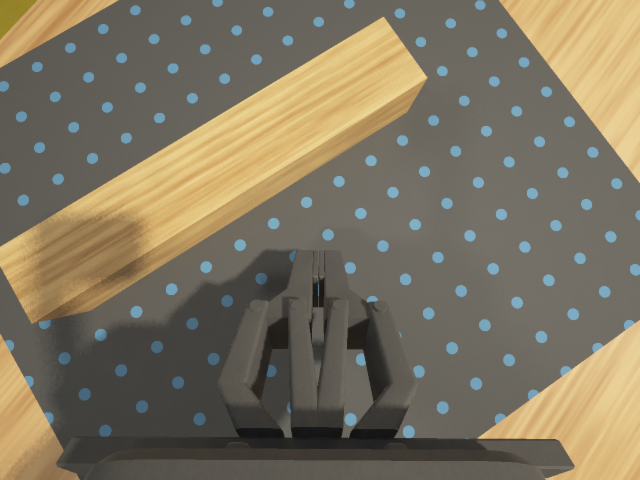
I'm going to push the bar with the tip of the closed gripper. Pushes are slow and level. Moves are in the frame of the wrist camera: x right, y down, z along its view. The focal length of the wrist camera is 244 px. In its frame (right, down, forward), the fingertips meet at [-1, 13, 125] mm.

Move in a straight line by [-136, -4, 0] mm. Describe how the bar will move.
It slides, and turns clockwise by about 15° (seen from above).

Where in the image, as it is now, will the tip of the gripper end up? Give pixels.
[50, 258]

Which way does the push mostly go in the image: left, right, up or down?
left

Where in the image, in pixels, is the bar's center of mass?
[228, 172]
